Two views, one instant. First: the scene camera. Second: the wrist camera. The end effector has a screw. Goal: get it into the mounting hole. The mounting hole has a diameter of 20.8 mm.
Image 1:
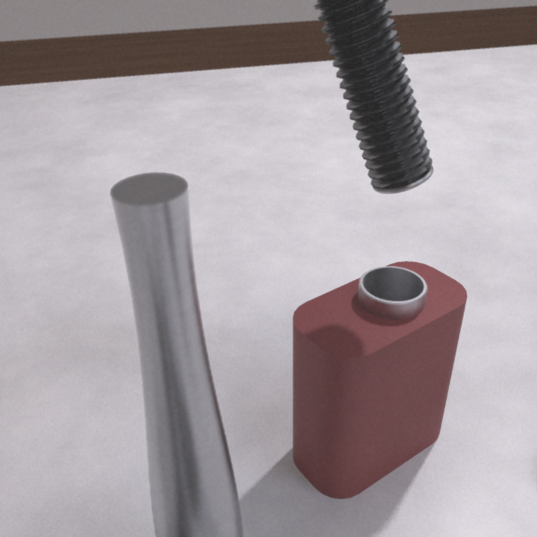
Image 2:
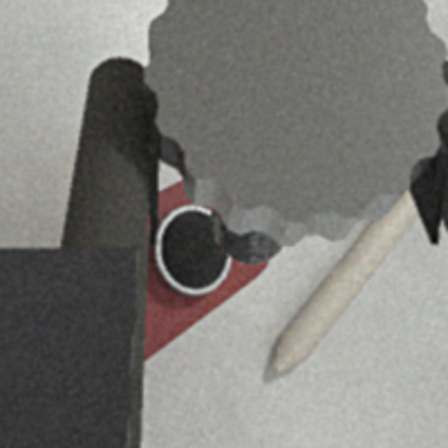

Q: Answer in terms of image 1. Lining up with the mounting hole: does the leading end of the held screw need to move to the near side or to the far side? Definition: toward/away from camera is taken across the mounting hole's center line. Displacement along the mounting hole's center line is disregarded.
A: near side
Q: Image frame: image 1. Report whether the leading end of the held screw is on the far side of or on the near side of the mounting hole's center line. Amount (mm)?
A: far side, 1.7 mm
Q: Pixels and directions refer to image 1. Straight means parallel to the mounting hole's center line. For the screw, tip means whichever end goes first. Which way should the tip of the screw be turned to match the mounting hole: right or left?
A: Left
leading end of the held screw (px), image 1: (403, 179)
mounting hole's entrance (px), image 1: (393, 283)
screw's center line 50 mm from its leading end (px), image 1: (355, 17)
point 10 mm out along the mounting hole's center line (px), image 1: (395, 259)
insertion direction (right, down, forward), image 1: [0.03, 0.83, 0.55]
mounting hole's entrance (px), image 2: (194, 248)
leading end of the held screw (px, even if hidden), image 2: (249, 223)
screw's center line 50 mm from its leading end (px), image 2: (266, 165)
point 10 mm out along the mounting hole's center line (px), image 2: (207, 244)
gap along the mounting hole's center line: 38.2 mm
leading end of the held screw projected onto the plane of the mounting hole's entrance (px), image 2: (194, 242)
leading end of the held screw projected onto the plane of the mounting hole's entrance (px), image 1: (391, 280)
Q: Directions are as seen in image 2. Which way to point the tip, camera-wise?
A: Toward the camera.
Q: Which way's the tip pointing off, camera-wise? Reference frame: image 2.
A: Away from the camera.
